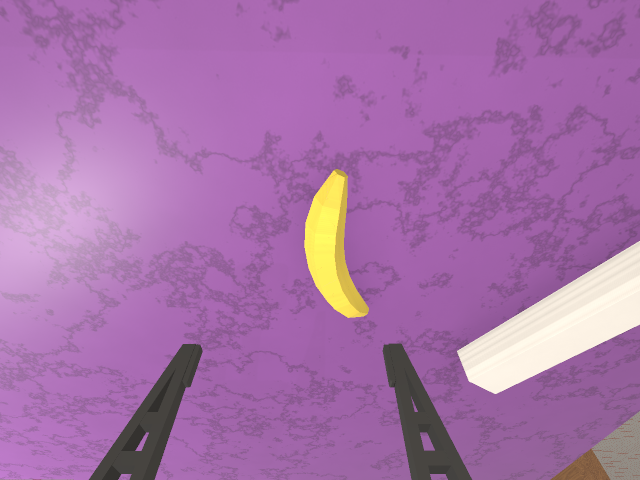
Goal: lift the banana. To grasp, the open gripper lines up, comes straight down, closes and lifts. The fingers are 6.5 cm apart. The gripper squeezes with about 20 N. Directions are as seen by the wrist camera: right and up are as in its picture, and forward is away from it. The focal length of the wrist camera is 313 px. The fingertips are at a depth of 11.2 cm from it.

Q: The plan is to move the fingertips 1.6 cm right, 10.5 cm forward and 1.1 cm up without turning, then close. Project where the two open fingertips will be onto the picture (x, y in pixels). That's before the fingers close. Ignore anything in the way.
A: [282, 279] and [375, 279]

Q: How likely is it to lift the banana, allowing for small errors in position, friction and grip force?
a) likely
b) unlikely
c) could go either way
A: c

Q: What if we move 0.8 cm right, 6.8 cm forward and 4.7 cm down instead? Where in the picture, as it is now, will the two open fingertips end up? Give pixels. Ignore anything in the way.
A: [260, 387] and [372, 387]

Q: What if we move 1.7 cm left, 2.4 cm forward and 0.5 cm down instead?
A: [184, 338] and [333, 338]

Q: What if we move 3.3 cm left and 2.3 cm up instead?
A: [108, 283] and [289, 283]

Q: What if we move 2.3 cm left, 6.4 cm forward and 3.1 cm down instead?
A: [203, 362] and [319, 362]

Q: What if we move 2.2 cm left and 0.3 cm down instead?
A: [139, 354] and [320, 354]

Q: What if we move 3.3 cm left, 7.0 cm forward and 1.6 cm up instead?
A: [190, 278] and [301, 278]

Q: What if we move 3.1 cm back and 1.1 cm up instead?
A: [157, 344] and [406, 344]
